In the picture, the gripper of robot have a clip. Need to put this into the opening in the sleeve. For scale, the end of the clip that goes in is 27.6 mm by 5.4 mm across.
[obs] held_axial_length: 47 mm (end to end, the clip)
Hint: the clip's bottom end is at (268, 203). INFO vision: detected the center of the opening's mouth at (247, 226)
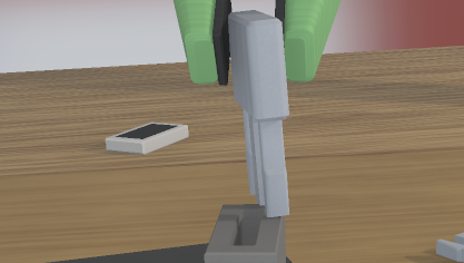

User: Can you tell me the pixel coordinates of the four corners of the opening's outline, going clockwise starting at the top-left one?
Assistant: (240, 209), (263, 209), (255, 245), (228, 245)

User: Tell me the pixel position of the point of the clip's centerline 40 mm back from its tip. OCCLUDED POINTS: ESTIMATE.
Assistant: (254, 43)

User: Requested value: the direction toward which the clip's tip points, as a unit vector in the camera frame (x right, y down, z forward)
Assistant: [0.10, 0.97, 0.22]

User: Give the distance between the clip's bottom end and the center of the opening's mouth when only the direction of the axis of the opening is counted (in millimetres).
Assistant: 0.5 mm

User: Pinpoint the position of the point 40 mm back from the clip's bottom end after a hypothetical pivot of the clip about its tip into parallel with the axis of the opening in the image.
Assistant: (264, 43)

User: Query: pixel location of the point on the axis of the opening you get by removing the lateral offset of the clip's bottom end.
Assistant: (247, 224)

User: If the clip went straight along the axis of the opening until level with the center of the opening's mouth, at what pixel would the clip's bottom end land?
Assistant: (268, 205)

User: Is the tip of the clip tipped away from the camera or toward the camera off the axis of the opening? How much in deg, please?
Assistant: toward, 0.5°

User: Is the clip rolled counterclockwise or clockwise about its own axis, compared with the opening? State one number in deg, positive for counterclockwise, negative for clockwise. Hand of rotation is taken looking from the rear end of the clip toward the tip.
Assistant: 14.7

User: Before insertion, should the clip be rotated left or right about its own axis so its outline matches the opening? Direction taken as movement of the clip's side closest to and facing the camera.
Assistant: left

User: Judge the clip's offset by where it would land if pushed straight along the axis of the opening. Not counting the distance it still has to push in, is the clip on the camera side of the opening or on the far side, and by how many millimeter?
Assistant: On the far side, 17.2 mm.

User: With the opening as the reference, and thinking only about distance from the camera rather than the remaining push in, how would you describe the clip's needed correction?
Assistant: Closer to the camera

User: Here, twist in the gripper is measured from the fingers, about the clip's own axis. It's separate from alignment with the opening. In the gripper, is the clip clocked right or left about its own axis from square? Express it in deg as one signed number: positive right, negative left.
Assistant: 14.7

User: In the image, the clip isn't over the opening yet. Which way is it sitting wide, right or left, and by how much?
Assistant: Right, 5.3 mm

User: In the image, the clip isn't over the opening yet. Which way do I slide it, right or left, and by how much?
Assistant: Left, 5.3 mm

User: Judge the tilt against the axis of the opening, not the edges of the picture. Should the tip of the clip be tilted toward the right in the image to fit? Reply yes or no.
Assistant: no
